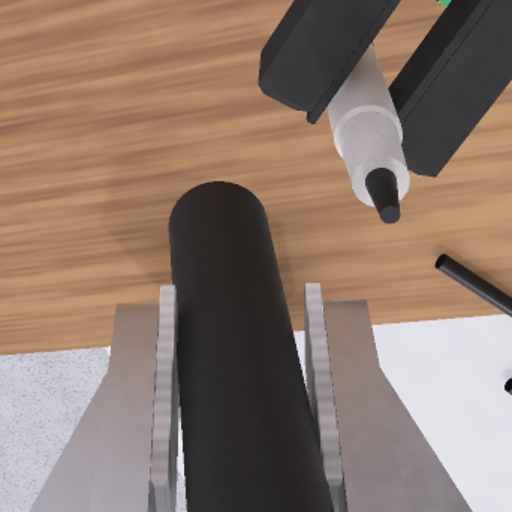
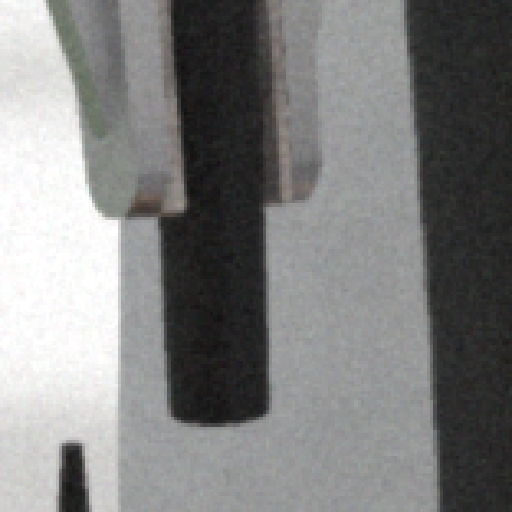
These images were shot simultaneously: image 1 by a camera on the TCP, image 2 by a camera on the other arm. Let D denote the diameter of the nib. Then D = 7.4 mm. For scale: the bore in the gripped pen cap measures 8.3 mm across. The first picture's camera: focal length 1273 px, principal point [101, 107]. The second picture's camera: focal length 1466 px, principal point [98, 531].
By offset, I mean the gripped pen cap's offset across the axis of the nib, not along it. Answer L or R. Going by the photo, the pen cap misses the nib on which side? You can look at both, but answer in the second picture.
R

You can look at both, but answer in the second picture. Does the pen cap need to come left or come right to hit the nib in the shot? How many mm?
Left, 15.5 mm

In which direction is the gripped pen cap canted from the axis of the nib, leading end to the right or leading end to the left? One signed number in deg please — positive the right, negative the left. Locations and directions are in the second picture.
3

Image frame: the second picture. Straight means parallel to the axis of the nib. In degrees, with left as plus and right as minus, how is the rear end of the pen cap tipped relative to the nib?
+3°

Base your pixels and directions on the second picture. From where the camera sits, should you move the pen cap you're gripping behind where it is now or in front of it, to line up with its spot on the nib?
In front

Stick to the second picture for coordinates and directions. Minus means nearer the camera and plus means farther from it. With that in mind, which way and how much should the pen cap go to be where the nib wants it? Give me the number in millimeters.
-11.1 mm

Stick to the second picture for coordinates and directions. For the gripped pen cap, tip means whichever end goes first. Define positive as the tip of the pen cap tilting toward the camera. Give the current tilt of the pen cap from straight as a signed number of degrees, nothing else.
-2

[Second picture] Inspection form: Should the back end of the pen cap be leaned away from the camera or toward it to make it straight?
The back end should be leaned 2° away from the camera.

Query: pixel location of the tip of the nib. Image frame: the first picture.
[390, 215]

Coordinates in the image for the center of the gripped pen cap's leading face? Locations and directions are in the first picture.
[217, 225]

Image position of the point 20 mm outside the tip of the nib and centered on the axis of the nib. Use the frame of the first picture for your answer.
[416, 306]

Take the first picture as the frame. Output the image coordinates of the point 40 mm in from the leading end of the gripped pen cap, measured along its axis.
[249, 441]

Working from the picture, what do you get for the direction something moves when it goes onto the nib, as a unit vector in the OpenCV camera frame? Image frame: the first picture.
[0.09, -0.36, 0.93]

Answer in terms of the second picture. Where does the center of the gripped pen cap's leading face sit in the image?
[219, 412]

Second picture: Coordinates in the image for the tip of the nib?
[72, 444]

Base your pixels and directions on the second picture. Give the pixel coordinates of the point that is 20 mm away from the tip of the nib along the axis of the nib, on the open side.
[68, 246]

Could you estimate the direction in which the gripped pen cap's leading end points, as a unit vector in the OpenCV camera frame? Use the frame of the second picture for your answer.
[0.07, 0.93, 0.35]

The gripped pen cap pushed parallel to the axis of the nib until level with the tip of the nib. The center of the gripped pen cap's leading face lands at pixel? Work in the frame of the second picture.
[219, 416]

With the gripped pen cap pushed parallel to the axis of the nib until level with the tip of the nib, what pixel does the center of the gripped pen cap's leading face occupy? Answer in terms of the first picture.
[217, 223]
